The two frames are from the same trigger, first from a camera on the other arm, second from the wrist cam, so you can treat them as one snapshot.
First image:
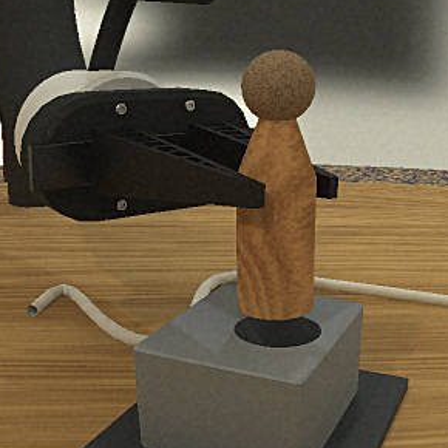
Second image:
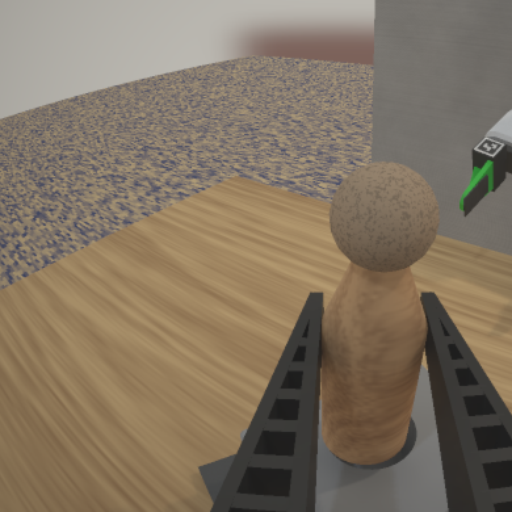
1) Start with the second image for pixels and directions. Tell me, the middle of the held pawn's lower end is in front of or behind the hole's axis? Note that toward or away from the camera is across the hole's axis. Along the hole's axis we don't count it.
in front

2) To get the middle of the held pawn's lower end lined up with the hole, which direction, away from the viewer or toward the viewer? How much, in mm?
4.8 mm away

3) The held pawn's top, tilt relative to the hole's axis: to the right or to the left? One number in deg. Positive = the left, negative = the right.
-2

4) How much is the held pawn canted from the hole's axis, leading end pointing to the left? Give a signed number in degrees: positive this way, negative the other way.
2

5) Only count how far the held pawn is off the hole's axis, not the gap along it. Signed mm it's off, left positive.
2.1 mm

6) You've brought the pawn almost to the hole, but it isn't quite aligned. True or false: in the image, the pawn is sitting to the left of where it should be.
True
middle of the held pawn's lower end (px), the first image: (275, 306)
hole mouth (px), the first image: (277, 329)
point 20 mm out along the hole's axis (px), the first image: (279, 275)
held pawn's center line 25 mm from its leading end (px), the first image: (275, 239)
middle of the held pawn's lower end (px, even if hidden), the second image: (364, 430)
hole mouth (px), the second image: (370, 431)
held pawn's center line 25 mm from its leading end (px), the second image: (369, 380)
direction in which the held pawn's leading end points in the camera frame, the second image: [-0.05, 0.91, 0.42]
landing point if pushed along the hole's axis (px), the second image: (363, 442)
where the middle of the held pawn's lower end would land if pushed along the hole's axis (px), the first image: (275, 323)

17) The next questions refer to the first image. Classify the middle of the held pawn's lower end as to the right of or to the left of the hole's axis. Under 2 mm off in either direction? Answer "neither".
neither

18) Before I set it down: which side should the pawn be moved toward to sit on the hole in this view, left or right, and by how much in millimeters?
Right, 1.0 millimeters

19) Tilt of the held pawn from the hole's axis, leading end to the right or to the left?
right

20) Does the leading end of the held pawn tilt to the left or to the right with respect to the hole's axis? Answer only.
right
